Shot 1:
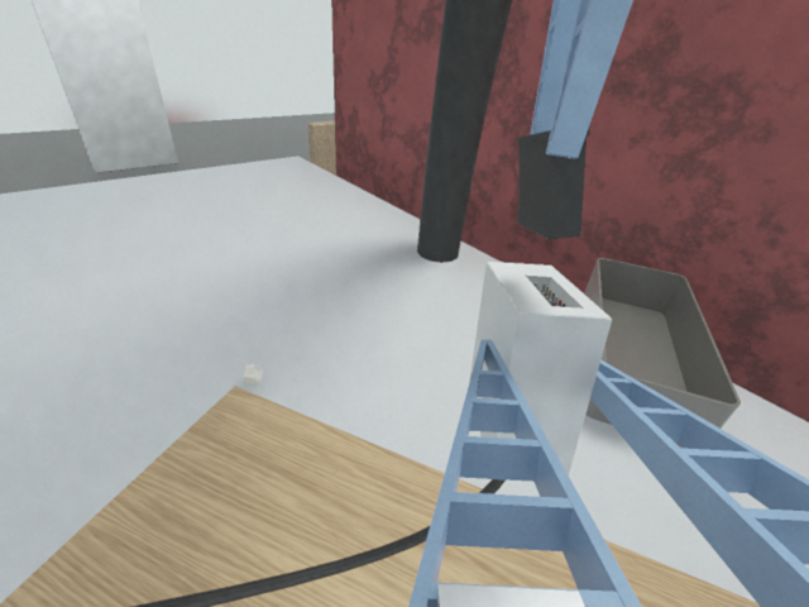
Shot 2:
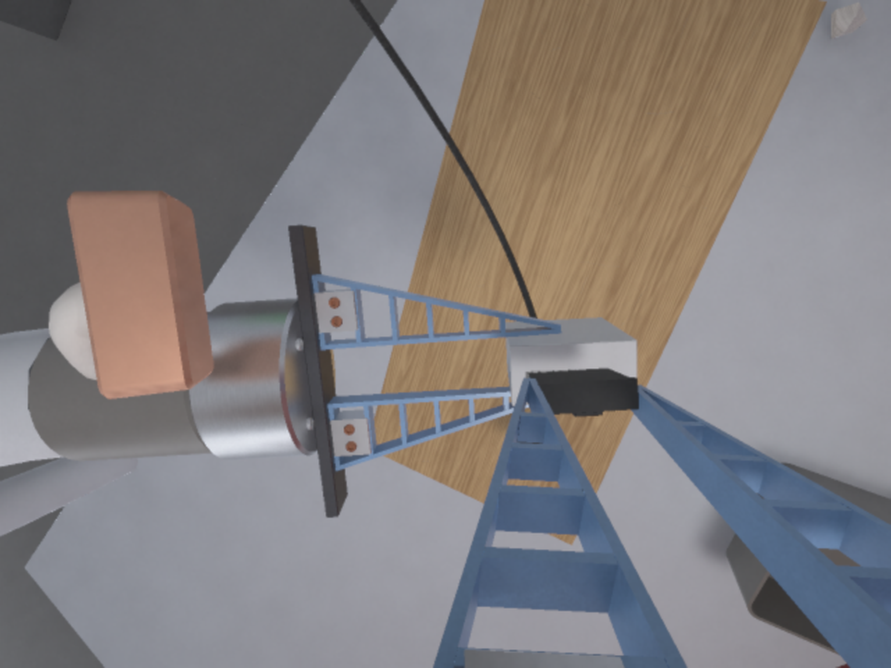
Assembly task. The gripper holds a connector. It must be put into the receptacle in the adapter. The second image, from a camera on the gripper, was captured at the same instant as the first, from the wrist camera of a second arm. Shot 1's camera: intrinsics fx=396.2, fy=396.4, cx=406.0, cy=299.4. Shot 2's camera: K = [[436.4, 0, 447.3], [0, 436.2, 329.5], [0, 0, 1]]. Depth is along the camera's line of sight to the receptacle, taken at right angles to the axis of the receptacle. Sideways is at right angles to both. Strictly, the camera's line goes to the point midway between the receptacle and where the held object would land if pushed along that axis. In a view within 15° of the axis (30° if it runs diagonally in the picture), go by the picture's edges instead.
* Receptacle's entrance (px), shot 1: (551, 290)
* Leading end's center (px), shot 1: (546, 230)
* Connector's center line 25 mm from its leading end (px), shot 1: (549, 137)
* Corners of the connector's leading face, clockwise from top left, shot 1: (518, 224), (544, 222), (580, 237), (547, 239)
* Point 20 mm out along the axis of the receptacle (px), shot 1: (565, 225)
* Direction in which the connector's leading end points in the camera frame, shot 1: [0.08, 0.94, 0.32]
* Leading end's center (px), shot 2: (568, 382)
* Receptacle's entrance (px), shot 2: (561, 381)
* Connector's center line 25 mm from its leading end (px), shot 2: (587, 396)
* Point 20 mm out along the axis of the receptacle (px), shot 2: (570, 398)
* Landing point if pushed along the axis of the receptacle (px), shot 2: (560, 368)
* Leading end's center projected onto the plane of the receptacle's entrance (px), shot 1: (534, 289)
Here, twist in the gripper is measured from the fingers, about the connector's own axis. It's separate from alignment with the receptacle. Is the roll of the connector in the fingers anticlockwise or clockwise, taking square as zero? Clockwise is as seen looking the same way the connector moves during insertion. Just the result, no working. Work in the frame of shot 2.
Anticlockwise
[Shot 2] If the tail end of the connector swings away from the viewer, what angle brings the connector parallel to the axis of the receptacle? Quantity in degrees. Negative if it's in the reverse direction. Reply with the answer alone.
+6.4
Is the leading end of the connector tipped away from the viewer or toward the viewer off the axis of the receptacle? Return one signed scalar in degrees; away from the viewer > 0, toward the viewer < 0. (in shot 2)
+6.4
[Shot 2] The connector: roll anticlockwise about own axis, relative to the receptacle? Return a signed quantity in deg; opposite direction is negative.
+1.2
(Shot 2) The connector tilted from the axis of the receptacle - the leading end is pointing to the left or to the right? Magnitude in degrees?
Left, 6.0 degrees
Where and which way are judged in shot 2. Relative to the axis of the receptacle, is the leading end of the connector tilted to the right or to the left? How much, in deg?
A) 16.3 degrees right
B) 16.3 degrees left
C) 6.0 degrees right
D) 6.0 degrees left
D
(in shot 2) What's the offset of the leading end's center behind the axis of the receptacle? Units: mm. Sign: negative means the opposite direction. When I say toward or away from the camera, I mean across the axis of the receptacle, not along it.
-5
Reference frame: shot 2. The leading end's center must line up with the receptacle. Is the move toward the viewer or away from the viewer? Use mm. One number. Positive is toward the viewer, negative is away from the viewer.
-5
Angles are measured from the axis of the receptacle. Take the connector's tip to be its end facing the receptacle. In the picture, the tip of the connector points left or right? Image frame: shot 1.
right
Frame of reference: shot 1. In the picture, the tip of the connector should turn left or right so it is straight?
left
